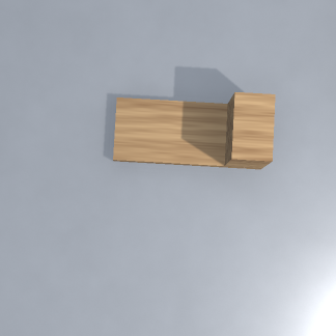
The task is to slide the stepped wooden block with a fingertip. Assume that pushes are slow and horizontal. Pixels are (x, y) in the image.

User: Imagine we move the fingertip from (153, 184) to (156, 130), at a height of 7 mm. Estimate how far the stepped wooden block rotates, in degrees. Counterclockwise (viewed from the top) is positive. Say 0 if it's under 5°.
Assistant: -29
